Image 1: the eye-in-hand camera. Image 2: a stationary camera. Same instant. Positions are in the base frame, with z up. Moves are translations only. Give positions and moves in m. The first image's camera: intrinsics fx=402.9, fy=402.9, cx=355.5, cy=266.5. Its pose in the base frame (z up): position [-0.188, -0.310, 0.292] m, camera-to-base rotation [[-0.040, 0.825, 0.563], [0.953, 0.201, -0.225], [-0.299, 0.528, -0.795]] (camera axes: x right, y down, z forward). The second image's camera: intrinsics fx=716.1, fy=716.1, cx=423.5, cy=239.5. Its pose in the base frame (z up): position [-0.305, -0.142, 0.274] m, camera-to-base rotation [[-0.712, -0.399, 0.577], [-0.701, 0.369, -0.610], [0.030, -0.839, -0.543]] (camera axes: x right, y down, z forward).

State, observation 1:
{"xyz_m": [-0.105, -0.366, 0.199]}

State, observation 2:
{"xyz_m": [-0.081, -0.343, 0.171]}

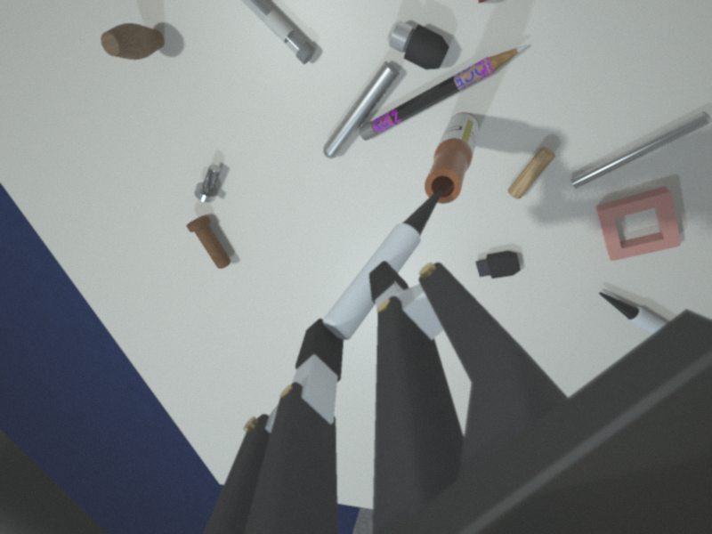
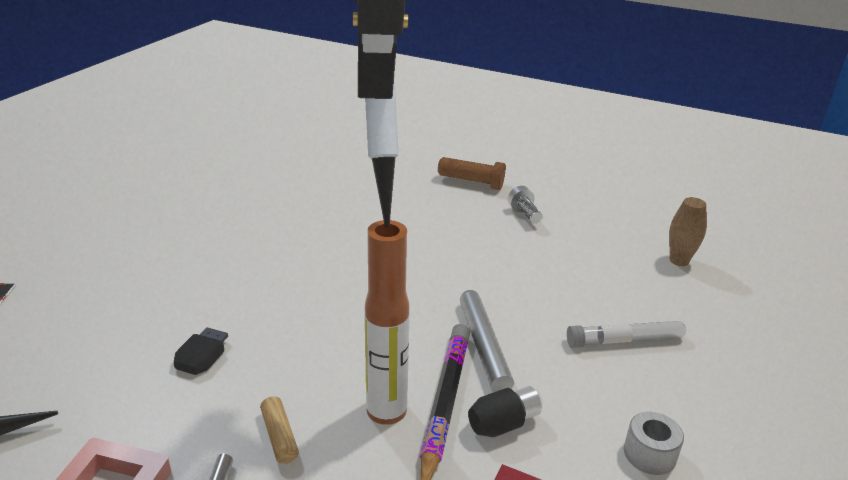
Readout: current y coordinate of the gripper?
-0.343
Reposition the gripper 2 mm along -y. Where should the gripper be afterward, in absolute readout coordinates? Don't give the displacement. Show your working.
Now at [-0.081, -0.343, 0.171]
Move by [0.000, -0.002, 0.000]
x: -0.081 + 0.000 = -0.081
y: -0.343 - 0.002 = -0.345
z: 0.171 + 0.000 = 0.171
So: [-0.081, -0.345, 0.171]
